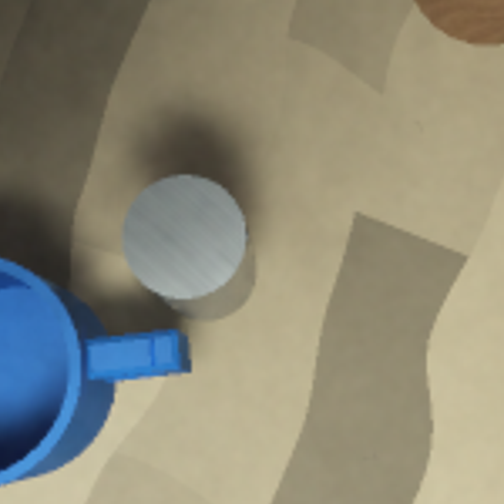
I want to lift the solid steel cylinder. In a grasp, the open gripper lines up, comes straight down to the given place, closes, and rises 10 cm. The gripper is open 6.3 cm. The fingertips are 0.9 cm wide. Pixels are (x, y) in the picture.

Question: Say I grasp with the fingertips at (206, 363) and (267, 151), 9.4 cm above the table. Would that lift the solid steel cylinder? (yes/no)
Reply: no
